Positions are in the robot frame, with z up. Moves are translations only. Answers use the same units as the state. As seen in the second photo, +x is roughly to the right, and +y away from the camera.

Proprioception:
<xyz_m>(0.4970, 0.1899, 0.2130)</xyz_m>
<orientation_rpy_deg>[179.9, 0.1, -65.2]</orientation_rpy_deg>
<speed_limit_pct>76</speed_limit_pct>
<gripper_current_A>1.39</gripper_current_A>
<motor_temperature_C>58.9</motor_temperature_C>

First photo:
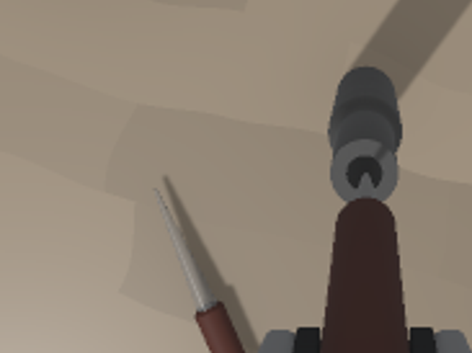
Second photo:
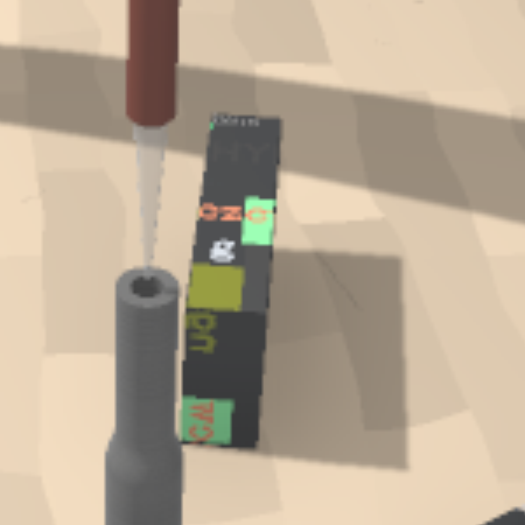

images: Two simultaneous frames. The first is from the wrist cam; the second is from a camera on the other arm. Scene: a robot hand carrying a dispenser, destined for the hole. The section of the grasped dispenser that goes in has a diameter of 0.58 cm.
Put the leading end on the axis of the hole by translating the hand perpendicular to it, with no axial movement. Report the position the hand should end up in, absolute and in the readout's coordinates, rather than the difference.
(0.4969, 0.1902, 0.2130)
